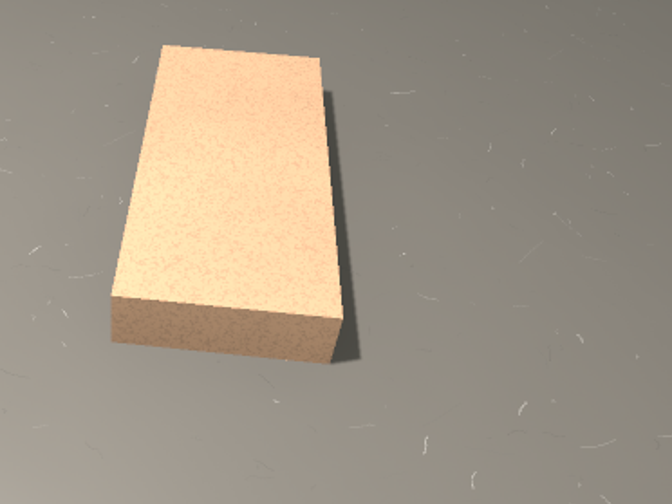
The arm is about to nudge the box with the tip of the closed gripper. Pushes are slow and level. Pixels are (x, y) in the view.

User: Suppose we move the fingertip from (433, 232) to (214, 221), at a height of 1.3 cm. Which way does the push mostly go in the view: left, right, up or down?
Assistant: left

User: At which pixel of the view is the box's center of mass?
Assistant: (232, 177)

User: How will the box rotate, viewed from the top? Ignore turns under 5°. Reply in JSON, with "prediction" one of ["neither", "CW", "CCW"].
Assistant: {"prediction": "CW"}
